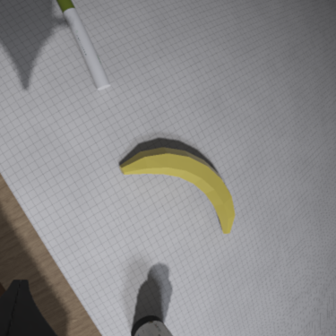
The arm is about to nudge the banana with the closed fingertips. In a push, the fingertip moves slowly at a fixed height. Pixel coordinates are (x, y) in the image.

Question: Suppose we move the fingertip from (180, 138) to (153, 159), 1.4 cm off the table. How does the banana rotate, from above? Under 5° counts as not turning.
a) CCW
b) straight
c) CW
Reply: a

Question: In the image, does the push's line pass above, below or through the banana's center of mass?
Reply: Above it

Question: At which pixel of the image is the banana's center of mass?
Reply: (194, 179)

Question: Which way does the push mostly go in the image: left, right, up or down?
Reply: left
